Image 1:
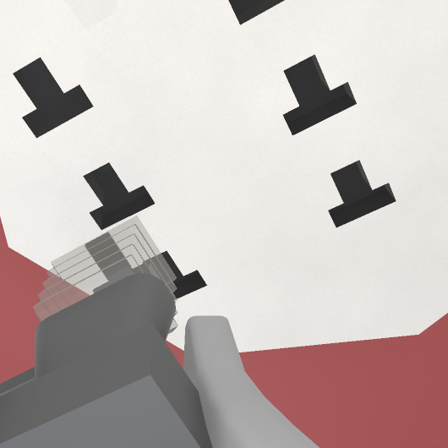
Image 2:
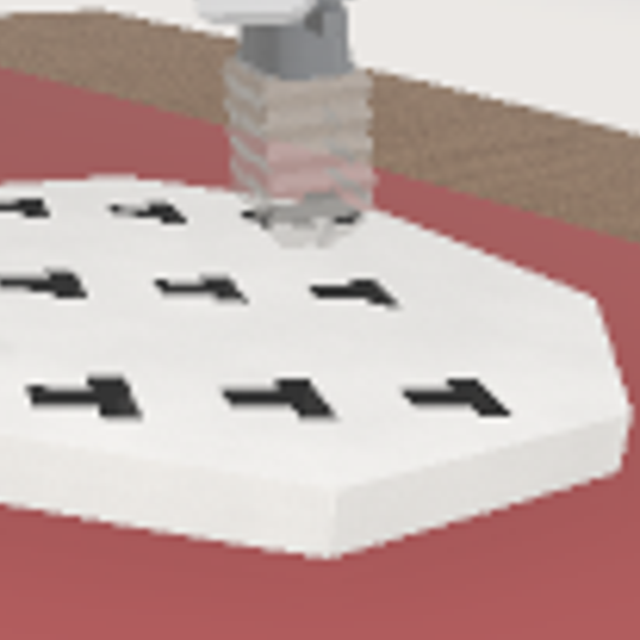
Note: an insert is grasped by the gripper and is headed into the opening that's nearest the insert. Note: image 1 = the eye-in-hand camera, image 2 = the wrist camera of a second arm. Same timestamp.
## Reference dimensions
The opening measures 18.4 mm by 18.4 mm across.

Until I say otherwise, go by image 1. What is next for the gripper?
Swing the insert's tail end 4° right and 9° away from the camera, pivoting on its tip. Move the insert 1 mm left and 2 mm toward the camera. Then slide it straight in.
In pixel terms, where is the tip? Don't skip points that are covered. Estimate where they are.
(116, 254)
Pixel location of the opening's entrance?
(112, 193)
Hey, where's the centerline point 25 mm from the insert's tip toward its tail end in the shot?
(107, 305)
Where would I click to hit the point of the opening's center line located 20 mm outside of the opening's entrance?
(112, 230)
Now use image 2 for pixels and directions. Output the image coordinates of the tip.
(303, 244)
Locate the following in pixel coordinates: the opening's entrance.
(274, 397)
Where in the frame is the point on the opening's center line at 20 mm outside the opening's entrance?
(287, 292)
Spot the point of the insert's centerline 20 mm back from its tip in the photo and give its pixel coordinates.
(297, 132)
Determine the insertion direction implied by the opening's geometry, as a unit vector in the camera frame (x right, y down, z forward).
[-0.11, 0.94, 0.31]
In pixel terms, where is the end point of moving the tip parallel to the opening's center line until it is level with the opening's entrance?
(284, 397)
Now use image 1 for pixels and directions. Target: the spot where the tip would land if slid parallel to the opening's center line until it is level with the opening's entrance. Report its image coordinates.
(115, 198)
